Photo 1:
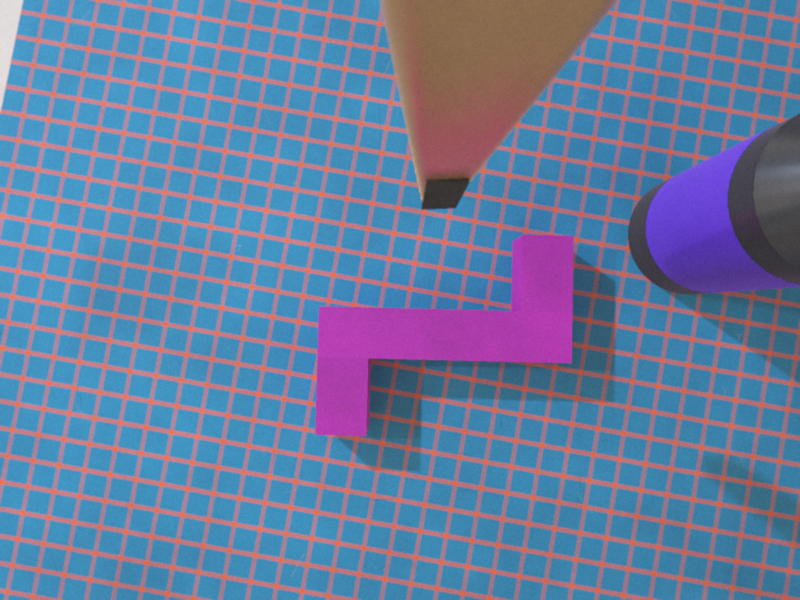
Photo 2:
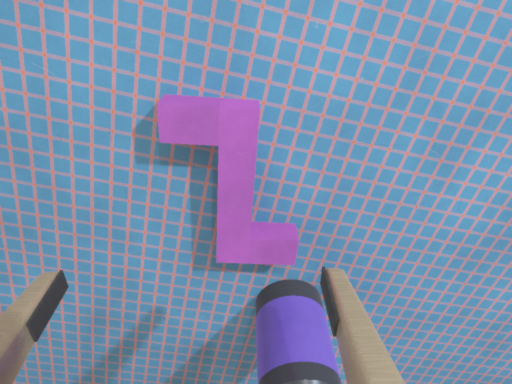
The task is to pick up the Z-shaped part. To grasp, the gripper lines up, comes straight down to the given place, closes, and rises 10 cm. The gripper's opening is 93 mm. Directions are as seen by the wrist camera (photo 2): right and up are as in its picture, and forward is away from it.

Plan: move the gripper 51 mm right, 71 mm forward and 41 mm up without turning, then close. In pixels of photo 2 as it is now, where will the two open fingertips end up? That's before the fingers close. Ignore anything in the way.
(223, 174) and (387, 173)

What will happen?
A finger hits the Z-shaped part on the way in.

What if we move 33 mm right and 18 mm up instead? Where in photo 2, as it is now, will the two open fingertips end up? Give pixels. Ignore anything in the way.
(156, 229) and (409, 226)
